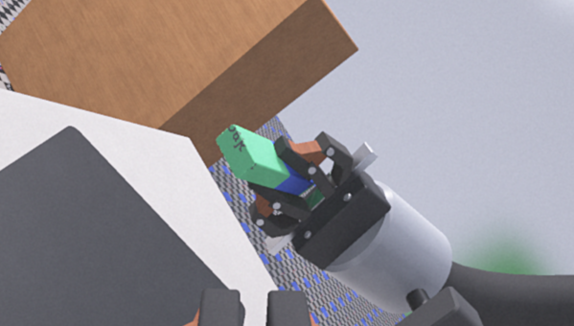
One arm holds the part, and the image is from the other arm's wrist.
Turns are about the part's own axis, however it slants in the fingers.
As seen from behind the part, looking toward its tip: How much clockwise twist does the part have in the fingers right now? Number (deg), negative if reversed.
-9
